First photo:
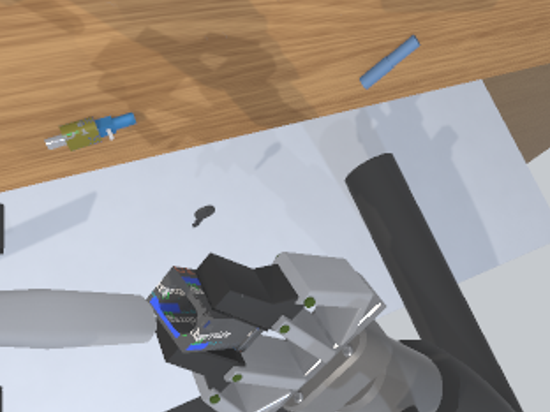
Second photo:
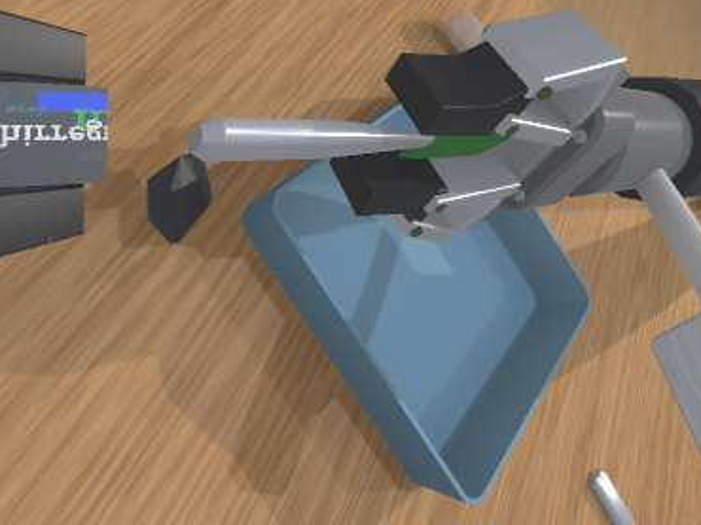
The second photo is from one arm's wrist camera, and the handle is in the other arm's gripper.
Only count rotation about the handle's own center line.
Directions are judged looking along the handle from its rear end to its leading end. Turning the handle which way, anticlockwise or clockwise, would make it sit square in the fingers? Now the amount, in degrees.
20° clockwise
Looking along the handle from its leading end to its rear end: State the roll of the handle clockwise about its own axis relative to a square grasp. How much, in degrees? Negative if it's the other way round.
20
